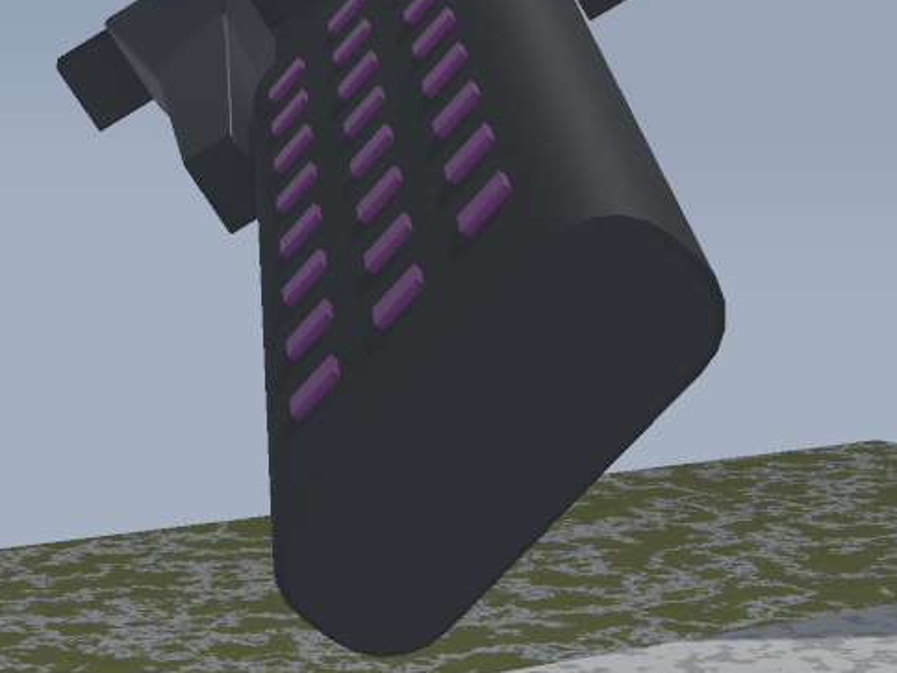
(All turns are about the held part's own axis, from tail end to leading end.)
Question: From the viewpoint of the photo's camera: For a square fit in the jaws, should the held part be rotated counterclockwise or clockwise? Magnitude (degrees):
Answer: Clockwise, 18°

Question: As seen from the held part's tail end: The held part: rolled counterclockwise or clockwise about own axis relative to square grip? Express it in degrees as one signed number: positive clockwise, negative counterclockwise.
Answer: 18
